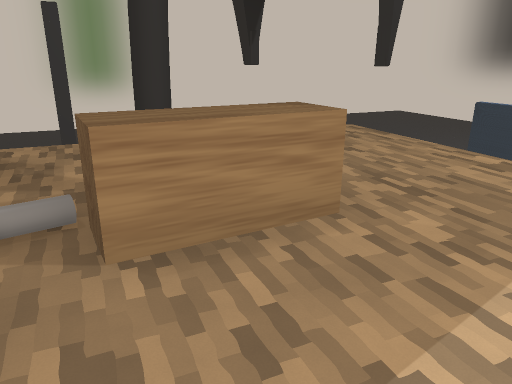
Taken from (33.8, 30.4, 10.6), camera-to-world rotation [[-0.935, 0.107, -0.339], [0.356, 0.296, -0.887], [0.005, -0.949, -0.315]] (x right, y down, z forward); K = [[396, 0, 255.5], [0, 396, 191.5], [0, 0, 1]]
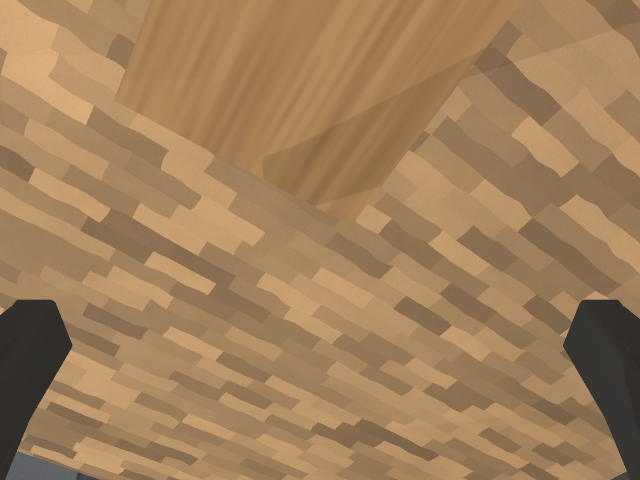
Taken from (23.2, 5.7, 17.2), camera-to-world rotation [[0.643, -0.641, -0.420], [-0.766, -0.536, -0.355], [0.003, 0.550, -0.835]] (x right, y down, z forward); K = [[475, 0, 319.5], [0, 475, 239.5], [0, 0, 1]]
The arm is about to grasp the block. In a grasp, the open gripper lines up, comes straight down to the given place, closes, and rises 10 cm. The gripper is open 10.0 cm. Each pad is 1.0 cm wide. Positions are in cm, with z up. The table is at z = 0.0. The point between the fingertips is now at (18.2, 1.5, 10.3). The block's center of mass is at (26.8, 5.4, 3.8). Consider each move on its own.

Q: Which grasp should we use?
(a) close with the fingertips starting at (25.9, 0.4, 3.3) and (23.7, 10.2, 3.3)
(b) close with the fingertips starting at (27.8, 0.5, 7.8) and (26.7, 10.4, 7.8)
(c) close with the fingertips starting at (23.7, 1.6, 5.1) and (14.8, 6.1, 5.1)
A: (a)

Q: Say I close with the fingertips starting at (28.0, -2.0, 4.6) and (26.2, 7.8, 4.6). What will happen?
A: A finger hits the block on the way in.

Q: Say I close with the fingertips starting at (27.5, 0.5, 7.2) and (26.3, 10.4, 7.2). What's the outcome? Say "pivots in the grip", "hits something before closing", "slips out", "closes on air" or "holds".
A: holds

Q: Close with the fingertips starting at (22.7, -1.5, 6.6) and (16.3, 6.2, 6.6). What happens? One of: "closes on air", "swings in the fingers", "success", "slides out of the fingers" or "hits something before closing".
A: slides out of the fingers

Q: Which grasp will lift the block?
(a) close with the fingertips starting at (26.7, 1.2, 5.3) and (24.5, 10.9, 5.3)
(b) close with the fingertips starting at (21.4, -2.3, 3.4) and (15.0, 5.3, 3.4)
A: (a)

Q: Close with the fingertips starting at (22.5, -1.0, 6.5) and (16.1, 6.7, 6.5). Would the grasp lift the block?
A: No.

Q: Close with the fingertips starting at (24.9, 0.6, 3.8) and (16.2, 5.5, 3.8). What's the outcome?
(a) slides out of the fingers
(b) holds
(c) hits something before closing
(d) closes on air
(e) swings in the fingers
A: a

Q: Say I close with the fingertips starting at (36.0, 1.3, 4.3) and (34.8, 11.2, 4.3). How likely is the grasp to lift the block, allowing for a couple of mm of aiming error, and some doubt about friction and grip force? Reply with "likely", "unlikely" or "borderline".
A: borderline

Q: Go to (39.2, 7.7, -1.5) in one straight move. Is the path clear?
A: No.
